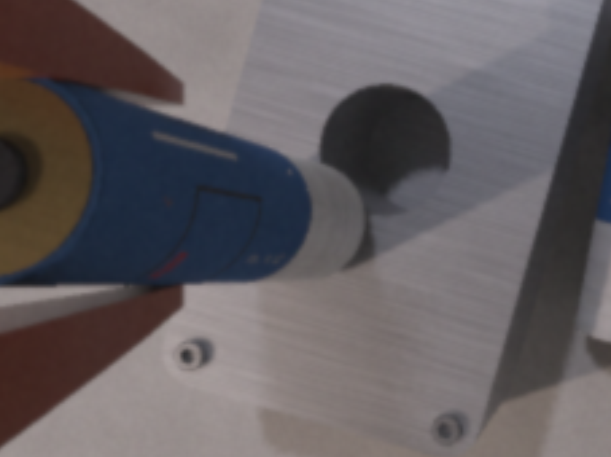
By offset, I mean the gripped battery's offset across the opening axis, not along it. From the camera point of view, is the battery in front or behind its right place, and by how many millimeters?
Behind, 13.1 mm

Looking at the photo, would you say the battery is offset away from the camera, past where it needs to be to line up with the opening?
Yes

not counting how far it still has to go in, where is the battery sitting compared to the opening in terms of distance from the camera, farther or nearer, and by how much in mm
farther, 13.1 mm

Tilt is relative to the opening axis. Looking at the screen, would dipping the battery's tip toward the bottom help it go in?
No

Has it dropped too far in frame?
Yes
